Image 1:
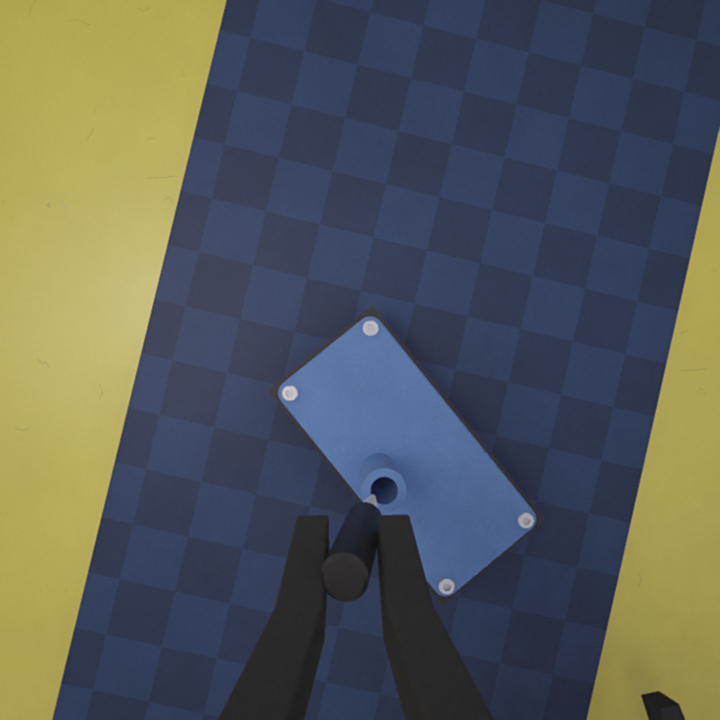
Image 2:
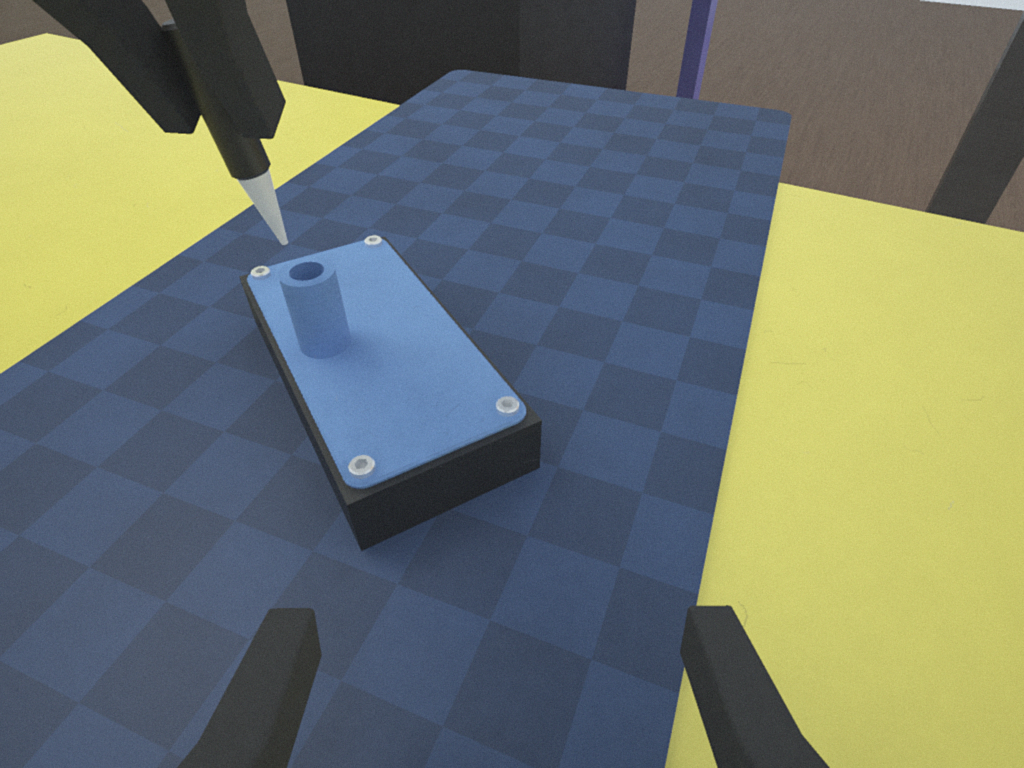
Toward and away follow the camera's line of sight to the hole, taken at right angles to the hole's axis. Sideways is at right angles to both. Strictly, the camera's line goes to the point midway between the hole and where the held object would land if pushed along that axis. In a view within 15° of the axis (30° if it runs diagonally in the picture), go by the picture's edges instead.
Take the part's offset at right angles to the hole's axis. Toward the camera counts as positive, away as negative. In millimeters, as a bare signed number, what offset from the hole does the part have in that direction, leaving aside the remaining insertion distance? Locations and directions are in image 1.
1.4
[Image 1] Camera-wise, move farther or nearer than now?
Farther
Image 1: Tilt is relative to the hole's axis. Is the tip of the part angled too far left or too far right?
Too far right
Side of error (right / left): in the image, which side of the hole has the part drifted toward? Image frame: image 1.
Left
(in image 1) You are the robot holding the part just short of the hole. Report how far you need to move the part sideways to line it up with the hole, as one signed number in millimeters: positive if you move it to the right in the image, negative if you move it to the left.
+4.5 mm
